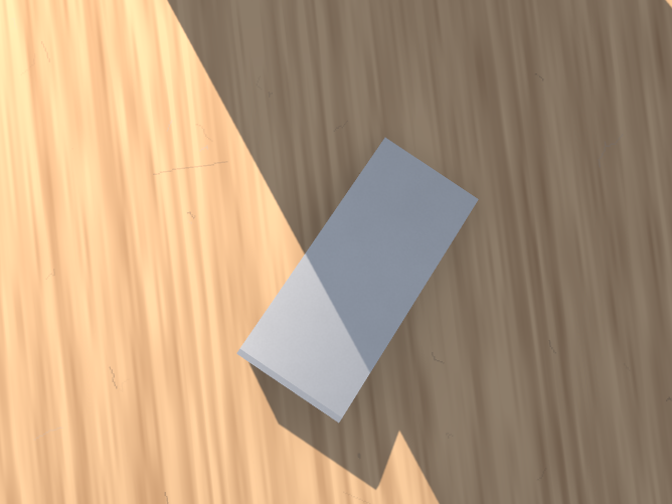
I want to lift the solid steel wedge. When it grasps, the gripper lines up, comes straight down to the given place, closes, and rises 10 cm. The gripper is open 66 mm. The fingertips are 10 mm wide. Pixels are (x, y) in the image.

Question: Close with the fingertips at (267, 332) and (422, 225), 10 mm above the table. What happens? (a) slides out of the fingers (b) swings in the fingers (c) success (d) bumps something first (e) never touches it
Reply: d
